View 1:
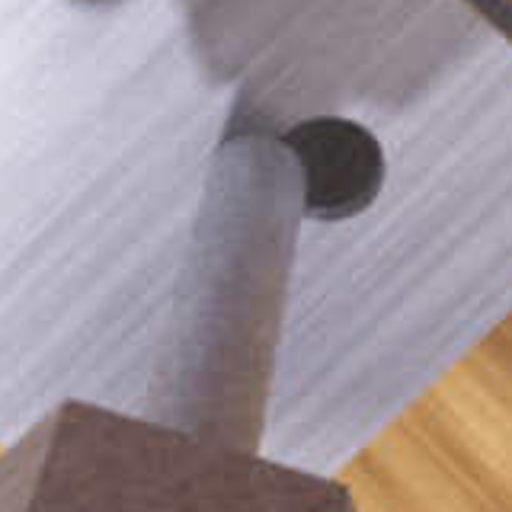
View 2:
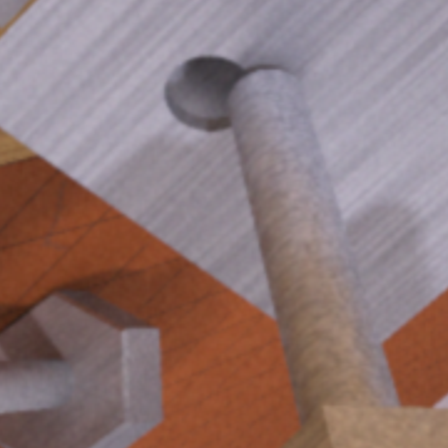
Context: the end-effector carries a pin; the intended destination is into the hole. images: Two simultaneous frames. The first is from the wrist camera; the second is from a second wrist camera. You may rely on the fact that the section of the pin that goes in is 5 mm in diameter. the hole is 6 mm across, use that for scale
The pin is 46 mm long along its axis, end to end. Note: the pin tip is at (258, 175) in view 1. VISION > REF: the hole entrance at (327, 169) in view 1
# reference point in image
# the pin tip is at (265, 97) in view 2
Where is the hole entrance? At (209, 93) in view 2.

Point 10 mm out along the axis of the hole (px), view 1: (353, 268)
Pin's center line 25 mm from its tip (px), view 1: (191, 463)
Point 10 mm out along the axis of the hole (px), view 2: (198, 192)
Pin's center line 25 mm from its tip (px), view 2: (340, 378)
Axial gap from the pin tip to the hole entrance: 1 mm
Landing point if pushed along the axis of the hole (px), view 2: (265, 92)
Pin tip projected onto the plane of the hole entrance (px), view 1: (257, 170)
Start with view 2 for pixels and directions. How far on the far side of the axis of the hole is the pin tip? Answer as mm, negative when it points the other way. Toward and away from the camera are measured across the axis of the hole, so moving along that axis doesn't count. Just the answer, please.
0
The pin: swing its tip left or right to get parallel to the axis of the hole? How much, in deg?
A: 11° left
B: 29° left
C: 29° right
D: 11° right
D
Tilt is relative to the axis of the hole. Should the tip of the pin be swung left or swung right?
It should be swung right.
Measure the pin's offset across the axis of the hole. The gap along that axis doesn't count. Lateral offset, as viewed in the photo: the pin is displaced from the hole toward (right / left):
Right
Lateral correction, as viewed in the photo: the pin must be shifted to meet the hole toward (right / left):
Left
